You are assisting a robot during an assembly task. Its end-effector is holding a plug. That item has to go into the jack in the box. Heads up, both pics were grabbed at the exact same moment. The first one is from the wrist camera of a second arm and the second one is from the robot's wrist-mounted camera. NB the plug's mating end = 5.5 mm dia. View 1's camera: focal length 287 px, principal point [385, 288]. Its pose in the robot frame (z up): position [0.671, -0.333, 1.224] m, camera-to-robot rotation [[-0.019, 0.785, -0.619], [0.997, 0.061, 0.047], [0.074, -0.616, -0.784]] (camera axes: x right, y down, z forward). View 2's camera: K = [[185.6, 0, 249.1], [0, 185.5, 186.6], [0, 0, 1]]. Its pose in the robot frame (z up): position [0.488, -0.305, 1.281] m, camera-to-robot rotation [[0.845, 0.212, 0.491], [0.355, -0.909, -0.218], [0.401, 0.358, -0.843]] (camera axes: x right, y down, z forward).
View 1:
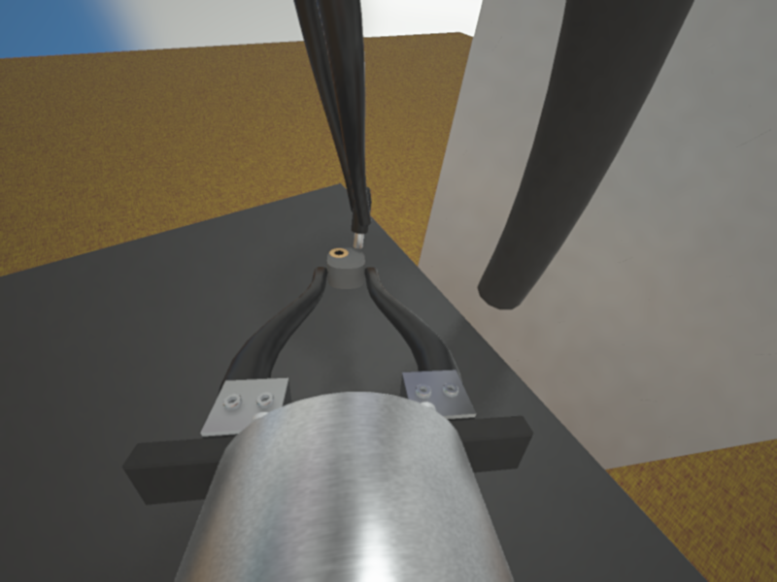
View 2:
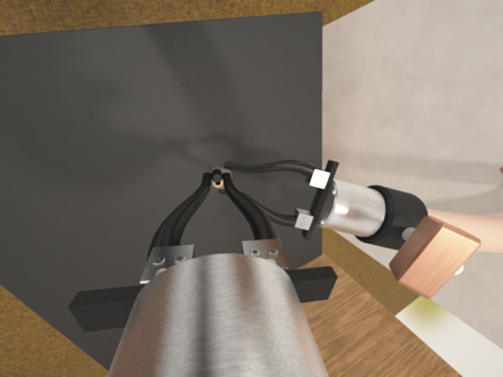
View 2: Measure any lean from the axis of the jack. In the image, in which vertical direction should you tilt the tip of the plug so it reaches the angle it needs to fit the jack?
Up
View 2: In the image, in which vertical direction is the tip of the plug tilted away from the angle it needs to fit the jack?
Down
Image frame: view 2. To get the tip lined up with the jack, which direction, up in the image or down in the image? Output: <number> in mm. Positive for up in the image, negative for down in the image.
-11
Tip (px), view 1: [357, 247]
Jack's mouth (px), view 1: [339, 252]
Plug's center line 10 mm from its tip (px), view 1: [359, 232]
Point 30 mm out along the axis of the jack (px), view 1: [337, 202]
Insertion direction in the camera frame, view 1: [-0.08, 0.80, 0.60]
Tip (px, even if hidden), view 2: [216, 172]
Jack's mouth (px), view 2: [217, 182]
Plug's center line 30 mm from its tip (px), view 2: [217, 177]
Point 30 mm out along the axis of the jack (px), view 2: [218, 191]
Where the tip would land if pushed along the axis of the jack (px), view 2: [216, 171]
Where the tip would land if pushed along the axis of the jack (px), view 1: [357, 250]
